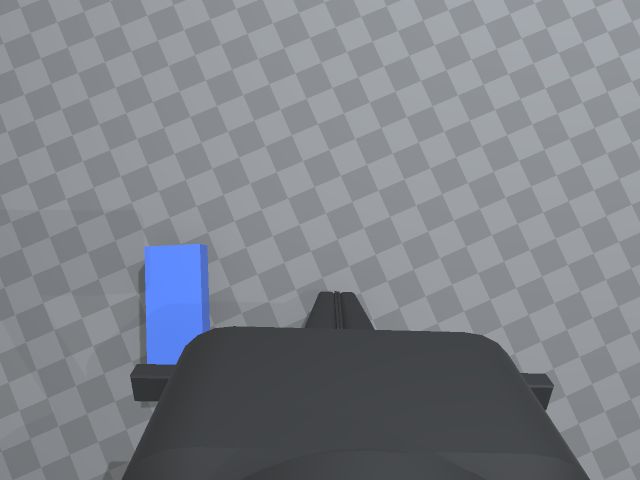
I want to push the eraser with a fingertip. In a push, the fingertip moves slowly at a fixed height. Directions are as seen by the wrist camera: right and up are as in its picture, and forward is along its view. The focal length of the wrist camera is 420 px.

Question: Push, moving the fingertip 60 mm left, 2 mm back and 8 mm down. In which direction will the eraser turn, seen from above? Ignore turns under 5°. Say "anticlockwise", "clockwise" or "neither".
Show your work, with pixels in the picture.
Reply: The push goes from (336, 304) to (185, 326).
In the picture, it goes mostly left.
The center of mass is at (178, 313).
The push's line passes below the center of mass.
Pushing left, below the center of mass, turns it clockwise.
Answer: clockwise

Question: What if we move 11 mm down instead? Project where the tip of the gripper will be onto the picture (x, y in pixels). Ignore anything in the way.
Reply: (336, 331)
